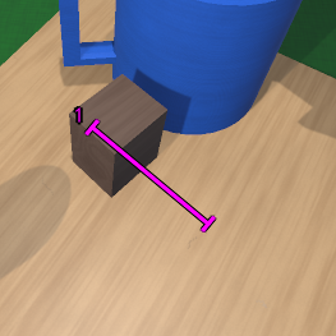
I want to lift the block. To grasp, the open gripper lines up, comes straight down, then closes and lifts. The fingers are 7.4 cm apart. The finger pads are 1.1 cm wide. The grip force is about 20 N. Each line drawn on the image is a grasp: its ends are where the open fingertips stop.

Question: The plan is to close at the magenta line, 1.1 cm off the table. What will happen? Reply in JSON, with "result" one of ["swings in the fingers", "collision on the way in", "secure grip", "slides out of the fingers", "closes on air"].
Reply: {"result": "secure grip"}
